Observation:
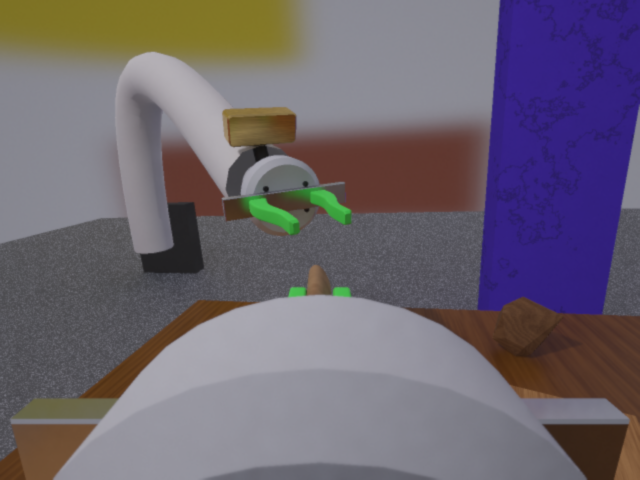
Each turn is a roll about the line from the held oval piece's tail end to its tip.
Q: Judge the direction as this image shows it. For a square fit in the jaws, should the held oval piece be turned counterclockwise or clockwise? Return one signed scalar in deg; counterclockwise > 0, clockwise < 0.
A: -12.5
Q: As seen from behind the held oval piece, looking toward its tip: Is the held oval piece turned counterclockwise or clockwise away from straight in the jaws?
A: Counterclockwise
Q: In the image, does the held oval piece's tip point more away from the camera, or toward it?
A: Away
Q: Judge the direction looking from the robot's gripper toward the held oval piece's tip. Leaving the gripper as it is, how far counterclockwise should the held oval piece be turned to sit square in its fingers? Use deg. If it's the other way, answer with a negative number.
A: -12.5
